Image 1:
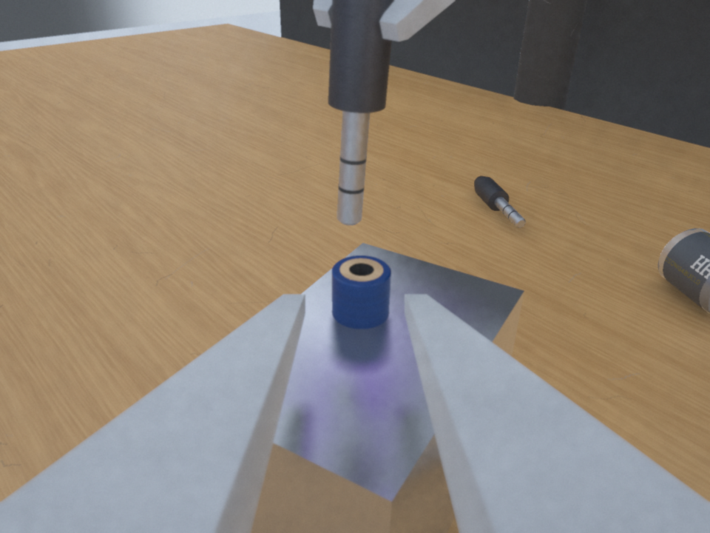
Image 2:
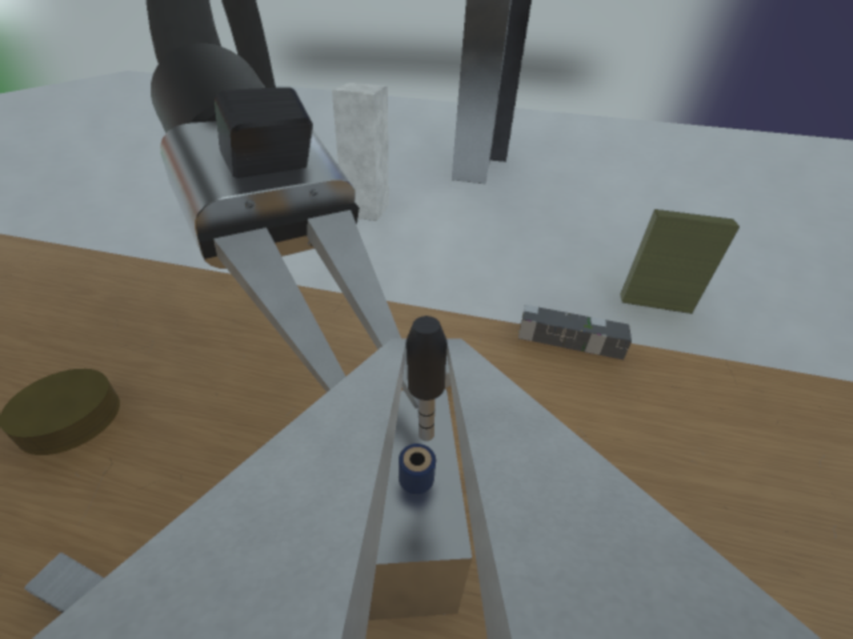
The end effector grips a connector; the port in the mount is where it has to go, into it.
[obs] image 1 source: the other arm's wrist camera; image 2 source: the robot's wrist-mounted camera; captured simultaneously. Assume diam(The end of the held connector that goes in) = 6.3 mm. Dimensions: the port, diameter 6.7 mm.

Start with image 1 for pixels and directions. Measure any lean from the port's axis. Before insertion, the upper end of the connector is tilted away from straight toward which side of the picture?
Right

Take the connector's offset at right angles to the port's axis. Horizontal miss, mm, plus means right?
-3.5 mm

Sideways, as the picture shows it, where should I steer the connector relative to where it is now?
Further right
